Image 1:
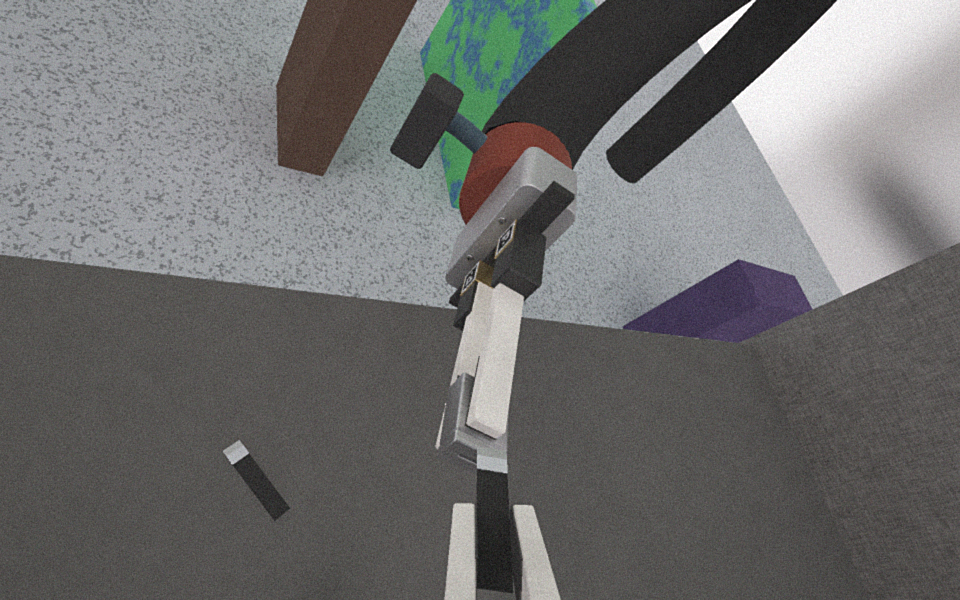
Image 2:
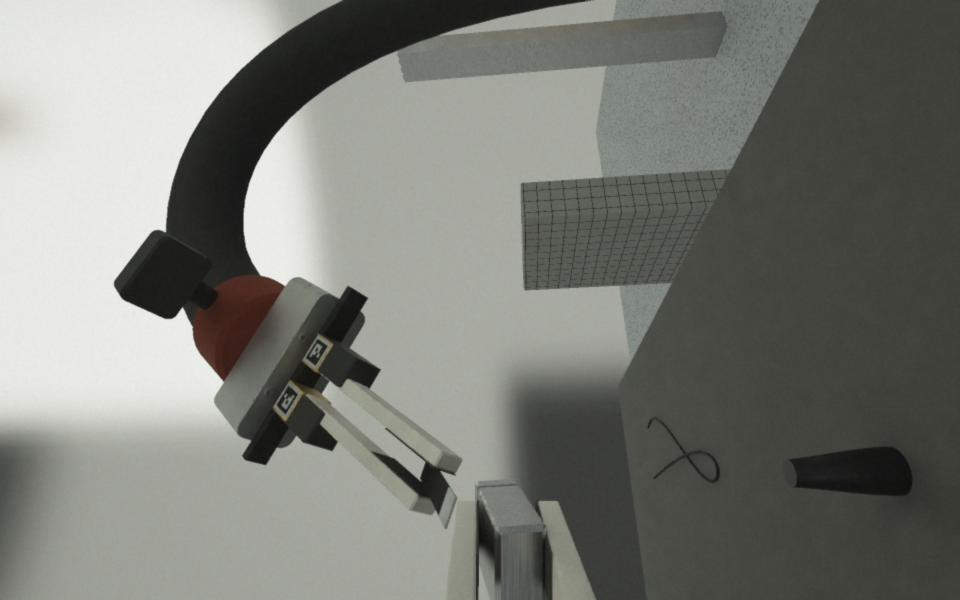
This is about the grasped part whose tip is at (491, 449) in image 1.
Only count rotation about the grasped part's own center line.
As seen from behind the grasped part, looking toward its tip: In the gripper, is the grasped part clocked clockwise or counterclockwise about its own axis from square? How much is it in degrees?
Clockwise, 10.9 degrees
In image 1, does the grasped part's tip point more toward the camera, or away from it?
Away
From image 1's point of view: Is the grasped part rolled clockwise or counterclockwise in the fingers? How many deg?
Clockwise, 10.9 degrees
